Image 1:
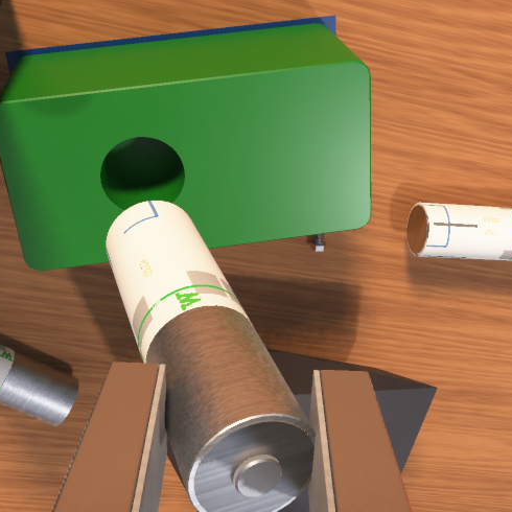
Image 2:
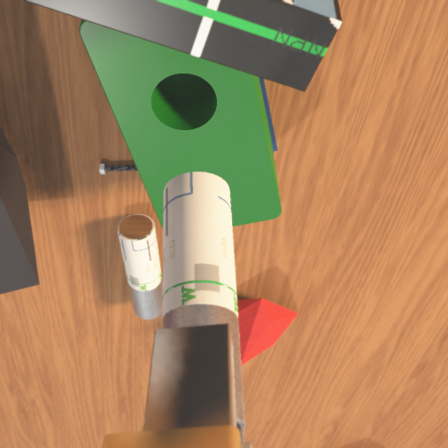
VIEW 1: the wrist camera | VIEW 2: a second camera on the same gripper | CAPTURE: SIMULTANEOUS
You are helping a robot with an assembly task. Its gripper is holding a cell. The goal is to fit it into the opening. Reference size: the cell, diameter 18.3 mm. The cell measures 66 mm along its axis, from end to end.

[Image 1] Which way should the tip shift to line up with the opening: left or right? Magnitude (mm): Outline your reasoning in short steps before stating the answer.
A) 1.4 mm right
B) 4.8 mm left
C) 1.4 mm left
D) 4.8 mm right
Tip at (151, 240), opening at (142, 176)
Gap along the axis ≈ 42.2 mm
Pushed straight in, it lands at (147, 162)
Its miss has a component of 5.5 px right
Scale that way ≈ 3.99 px/mm
Offset = 5.5 / 3.99 = 1.4 mm
=> C
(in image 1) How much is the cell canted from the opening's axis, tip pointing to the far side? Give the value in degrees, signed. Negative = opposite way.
0
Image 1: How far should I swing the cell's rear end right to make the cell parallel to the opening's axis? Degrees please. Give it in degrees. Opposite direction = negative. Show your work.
Tip at (151, 240)
50 mm back along its center line: (222, 398)
If it were straight, that would be at (157, 405)
The difference has a component of 65.7 px right
At about 6.94 px/mm, that's 65.7 / 6.94 = 9.5 mm
Its rear end leans asin(9.5 / 50) = 11° that way, so its tip points left
=> -11
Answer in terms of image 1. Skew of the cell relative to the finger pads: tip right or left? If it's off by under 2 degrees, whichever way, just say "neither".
Left
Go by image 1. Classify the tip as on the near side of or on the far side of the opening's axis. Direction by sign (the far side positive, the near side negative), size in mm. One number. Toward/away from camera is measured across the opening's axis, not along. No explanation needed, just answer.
-3.8
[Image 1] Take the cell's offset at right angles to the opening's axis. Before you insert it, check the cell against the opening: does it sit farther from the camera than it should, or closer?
Closer
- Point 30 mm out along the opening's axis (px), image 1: (144, 230)
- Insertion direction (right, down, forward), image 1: [-0.13, -0.44, 0.89]
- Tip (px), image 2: (196, 191)
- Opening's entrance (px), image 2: (184, 102)
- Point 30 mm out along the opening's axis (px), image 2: (182, 161)
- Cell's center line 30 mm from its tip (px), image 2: (199, 287)
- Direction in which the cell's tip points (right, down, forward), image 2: [-0.02, -0.85, 0.52]
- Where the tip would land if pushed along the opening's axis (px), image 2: (196, 105)
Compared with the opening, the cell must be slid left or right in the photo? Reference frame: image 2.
Left
